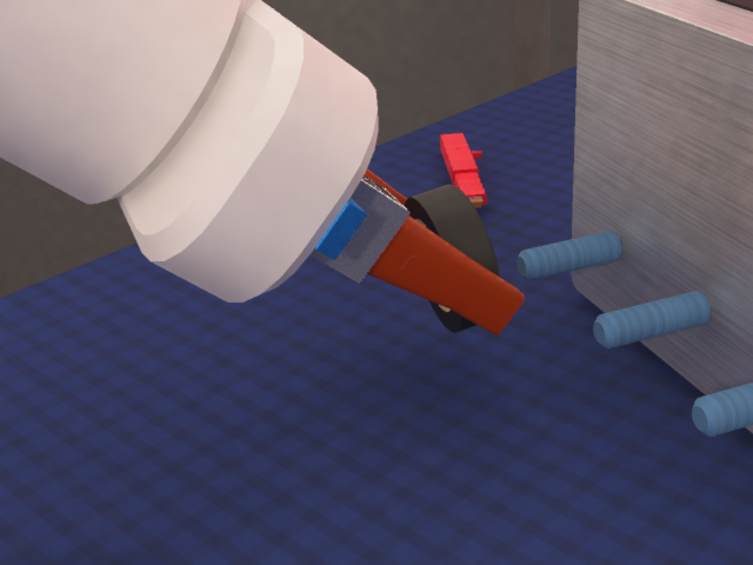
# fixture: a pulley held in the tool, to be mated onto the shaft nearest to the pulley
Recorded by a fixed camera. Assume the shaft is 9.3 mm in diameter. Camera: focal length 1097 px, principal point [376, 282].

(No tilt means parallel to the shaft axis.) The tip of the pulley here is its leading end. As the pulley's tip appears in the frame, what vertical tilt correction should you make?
Tip tilted down
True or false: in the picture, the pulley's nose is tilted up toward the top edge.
True
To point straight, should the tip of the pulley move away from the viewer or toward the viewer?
away
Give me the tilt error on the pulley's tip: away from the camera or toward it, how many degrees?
Toward the camera, 6°
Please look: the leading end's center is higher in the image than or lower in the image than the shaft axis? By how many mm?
Higher, 7.6 mm
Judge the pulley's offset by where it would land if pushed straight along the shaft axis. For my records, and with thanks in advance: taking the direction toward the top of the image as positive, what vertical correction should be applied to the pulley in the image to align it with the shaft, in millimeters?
-7.6 mm
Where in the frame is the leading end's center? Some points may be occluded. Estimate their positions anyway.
[472, 251]
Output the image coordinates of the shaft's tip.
[521, 266]
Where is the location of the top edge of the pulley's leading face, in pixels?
[449, 184]
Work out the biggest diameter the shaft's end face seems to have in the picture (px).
20 px
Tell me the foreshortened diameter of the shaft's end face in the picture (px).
9 px
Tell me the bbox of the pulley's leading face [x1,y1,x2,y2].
[443, 183, 503, 317]
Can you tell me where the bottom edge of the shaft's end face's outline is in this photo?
[523, 276]
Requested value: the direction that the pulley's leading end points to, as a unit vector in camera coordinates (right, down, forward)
[0.93, -0.32, 0.19]
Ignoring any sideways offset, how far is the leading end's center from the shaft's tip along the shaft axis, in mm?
13.9 mm
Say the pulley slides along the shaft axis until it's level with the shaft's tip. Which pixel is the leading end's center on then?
[514, 241]
